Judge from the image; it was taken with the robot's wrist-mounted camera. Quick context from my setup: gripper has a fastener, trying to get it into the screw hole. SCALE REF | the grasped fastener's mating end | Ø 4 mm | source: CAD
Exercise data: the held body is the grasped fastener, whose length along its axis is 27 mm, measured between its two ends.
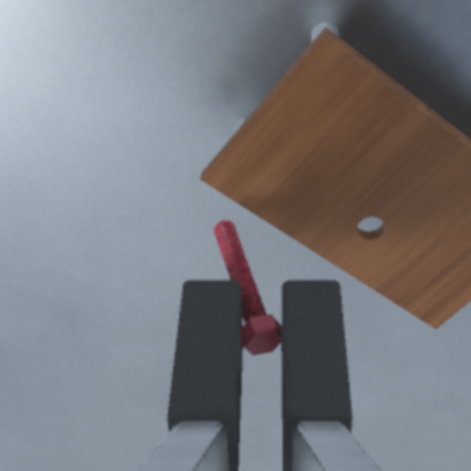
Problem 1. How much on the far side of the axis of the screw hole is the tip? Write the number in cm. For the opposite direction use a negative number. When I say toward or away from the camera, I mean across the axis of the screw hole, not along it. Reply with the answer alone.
-0.52
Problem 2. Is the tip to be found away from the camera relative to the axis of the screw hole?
no
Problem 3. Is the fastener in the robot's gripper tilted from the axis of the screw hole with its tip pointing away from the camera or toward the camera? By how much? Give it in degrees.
toward, 10°
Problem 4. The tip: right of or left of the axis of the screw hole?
left
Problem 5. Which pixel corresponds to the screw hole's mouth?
(371, 228)
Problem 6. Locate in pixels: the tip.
(223, 227)
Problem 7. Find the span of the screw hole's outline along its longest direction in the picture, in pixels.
28 px
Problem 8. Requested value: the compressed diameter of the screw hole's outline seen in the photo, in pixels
22 px
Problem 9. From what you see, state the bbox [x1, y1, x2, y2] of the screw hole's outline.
[357, 217, 384, 239]
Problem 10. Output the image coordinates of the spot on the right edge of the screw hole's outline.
(385, 228)
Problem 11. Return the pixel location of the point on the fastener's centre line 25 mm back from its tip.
(261, 334)
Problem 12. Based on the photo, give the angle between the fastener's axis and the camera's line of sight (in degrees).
46°
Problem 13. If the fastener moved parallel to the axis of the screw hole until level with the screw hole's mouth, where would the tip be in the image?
(224, 211)
